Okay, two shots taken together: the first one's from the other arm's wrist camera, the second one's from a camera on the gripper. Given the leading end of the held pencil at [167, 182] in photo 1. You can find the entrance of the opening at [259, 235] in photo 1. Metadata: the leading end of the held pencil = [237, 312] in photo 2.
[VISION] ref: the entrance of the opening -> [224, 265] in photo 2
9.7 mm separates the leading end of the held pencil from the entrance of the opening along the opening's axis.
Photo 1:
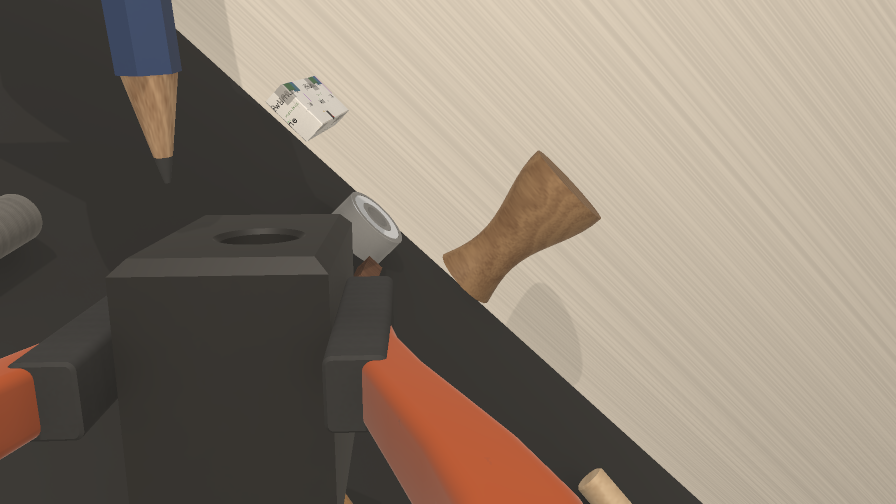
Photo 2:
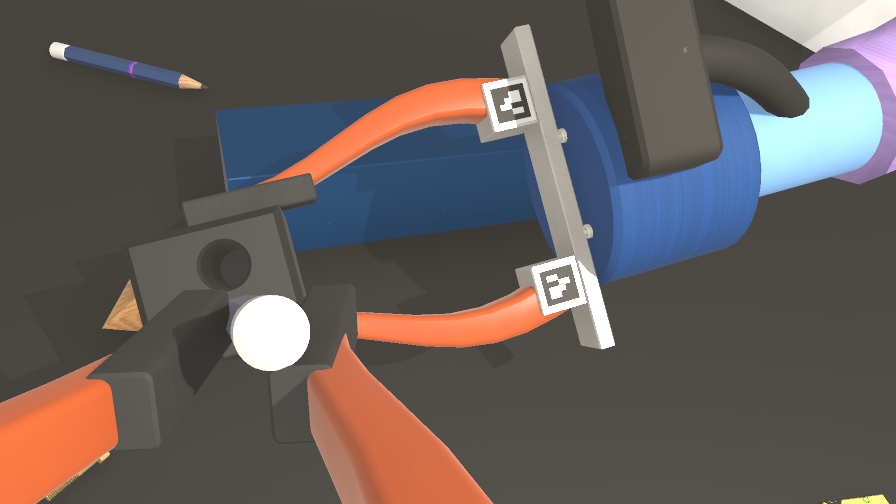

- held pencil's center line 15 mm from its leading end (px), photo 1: [152, 93]
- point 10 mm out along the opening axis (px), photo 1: [256, 179]
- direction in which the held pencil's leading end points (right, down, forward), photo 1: [0.02, 0.94, 0.35]
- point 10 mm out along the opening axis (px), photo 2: [219, 264]
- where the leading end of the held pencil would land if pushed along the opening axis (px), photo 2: [241, 311]
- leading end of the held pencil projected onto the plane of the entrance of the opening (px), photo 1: [172, 238]

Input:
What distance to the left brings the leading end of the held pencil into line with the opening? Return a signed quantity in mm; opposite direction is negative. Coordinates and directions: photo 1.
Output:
-15

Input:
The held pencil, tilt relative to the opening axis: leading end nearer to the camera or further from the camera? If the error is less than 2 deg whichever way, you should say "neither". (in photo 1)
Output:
further

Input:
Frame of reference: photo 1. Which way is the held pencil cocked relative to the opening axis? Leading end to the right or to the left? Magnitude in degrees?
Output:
right, 4 deg

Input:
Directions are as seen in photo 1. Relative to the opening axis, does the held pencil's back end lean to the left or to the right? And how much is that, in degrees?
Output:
left, 4 deg

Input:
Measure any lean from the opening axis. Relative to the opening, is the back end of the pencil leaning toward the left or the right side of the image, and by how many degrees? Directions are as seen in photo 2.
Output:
Toward the right side, 9 degrees

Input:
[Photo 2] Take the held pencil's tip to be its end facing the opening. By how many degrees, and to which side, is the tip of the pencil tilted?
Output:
9° to the left
